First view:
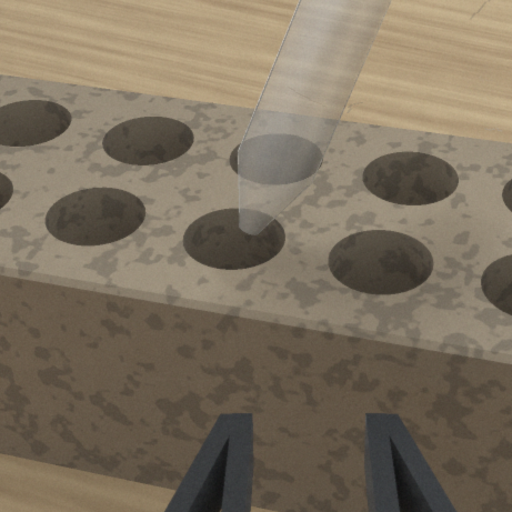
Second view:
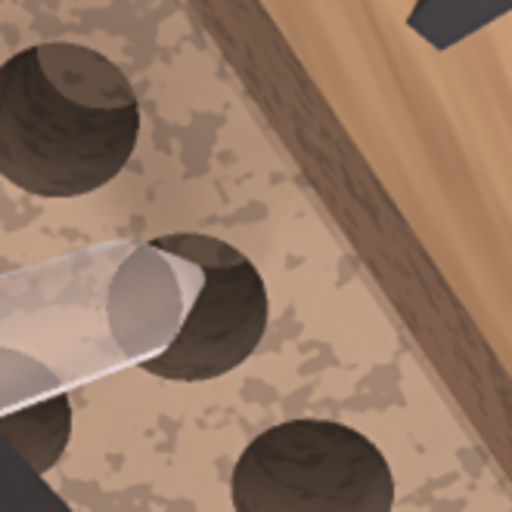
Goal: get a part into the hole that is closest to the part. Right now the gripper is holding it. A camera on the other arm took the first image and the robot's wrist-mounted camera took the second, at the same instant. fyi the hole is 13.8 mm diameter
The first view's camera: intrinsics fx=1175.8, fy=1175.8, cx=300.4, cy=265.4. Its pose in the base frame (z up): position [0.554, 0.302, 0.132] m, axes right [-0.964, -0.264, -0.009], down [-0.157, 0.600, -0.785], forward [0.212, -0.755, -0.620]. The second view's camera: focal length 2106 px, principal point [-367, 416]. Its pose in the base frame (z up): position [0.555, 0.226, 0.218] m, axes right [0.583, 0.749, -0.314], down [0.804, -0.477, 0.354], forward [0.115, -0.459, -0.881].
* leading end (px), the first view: [248, 230]
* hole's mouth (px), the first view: [234, 237]
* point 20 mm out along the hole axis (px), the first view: [227, 109]
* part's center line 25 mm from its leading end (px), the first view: [323, 53]
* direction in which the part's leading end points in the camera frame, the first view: [-0.38, 0.86, 0.34]
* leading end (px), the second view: [190, 277]
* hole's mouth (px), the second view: [186, 308]
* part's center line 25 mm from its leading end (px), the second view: [12, 340]
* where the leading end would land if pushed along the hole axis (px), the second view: [194, 264]
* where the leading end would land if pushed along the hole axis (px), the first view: [249, 253]
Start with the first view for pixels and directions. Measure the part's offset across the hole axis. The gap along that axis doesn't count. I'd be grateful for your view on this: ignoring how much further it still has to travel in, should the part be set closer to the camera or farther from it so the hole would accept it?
farther
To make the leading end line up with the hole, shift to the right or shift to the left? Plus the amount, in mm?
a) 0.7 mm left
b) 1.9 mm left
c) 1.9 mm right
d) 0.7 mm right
b
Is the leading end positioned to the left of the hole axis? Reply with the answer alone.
no
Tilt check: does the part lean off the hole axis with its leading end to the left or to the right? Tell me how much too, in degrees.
left, 24°
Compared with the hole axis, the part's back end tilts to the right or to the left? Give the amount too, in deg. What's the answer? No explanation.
right, 24°
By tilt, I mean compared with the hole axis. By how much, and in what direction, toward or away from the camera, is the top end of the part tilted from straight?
15° away from the camera
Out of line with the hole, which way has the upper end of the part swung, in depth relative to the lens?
Away from the lens
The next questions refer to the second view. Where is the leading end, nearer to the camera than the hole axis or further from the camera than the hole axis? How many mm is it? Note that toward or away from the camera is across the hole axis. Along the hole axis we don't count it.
nearer, 4.1 mm
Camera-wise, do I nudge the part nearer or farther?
farther
